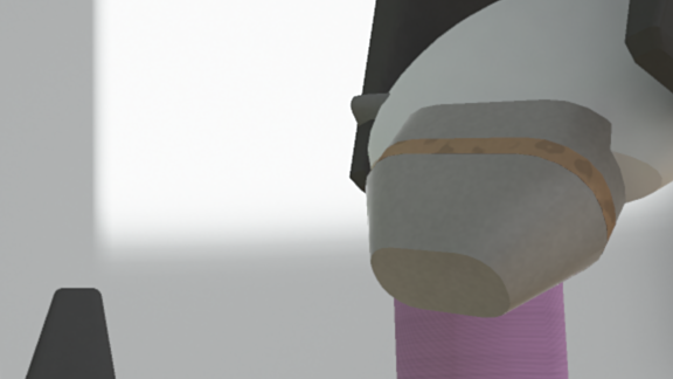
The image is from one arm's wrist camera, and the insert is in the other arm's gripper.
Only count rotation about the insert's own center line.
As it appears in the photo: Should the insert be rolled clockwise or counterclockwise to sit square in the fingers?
counterclockwise
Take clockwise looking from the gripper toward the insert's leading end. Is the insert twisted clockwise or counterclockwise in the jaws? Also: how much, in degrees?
counterclockwise, 25 degrees
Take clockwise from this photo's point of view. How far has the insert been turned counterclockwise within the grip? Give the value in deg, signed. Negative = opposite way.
-25
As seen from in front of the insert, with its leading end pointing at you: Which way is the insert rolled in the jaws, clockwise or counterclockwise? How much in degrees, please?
clockwise, 25 degrees
